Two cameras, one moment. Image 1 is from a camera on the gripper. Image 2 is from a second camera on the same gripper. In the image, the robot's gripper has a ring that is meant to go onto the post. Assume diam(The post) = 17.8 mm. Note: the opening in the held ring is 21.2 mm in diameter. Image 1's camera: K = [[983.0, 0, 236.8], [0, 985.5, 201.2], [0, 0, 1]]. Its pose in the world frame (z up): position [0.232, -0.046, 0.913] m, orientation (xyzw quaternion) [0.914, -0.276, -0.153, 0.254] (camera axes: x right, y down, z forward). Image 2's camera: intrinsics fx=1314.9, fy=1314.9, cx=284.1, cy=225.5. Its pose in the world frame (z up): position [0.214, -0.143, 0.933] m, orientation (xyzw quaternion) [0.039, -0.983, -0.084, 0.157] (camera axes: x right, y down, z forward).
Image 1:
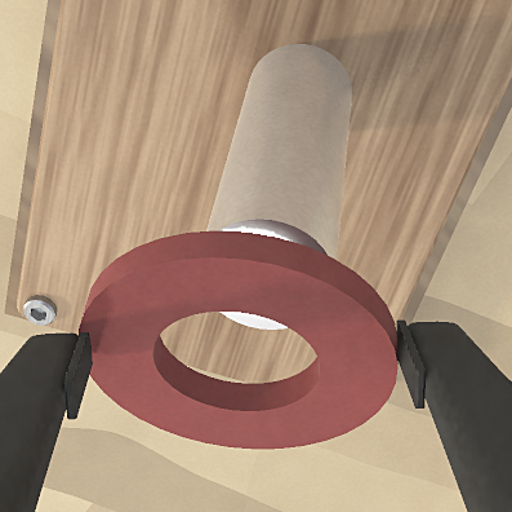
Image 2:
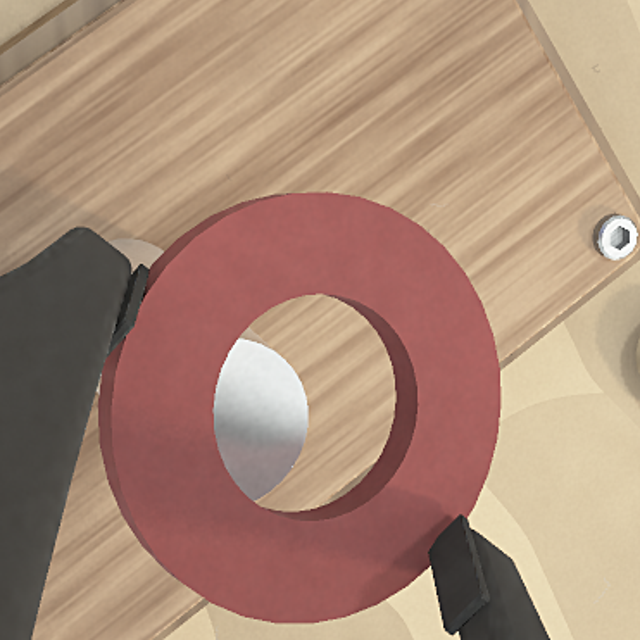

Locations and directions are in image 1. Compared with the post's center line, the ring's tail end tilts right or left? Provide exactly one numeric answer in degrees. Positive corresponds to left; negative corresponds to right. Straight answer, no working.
-3

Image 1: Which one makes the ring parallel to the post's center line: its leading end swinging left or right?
Right

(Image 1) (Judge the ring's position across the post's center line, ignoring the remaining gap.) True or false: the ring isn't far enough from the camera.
False

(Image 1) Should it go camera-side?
Yes.

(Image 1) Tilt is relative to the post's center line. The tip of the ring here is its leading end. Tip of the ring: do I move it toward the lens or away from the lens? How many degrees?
Away from the lens, 11°

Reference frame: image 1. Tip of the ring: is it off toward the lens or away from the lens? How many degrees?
Toward the lens, 11°
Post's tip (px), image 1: (265, 276)
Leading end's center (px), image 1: (239, 336)
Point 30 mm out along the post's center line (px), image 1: (231, 454)
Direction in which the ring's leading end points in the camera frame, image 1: [0.11, -0.71, 0.70]
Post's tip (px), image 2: (222, 425)
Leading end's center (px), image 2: (299, 401)
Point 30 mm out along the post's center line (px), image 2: (323, 550)
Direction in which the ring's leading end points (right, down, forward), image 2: [-0.41, 0.00, 0.91]
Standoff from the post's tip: 4.2 mm
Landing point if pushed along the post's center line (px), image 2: (286, 388)
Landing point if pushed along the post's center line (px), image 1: (244, 315)

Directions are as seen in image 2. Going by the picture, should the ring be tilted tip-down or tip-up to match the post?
tip-up

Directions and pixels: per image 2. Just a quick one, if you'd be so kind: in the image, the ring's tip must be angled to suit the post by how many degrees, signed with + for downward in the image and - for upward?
-10°
